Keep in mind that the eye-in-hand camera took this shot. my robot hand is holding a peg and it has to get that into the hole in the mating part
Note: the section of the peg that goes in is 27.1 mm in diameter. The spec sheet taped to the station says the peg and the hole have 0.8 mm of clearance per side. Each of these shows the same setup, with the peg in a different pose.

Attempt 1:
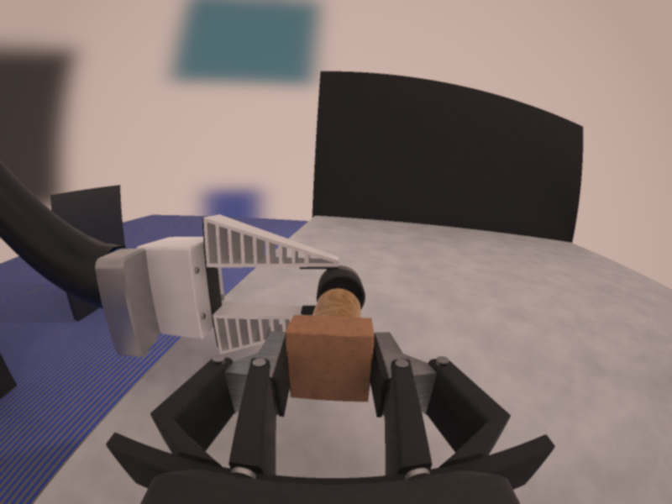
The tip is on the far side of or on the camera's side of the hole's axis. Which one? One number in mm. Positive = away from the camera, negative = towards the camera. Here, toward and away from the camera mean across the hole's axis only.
3.0
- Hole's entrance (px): (341, 298)
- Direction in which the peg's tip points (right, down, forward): [0.06, -0.17, 0.98]
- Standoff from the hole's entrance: 11.1 mm

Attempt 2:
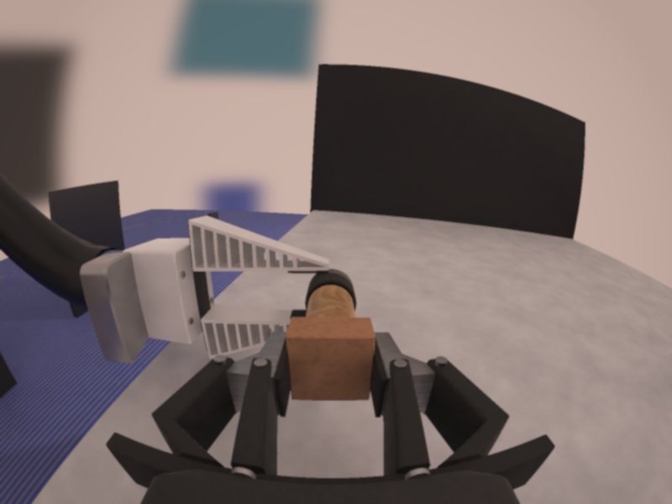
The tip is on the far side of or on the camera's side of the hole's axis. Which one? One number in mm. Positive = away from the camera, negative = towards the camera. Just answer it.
-0.1
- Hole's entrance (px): (330, 304)
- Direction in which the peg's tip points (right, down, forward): [-0.02, -0.22, 0.98]
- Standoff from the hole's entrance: 2.7 mm
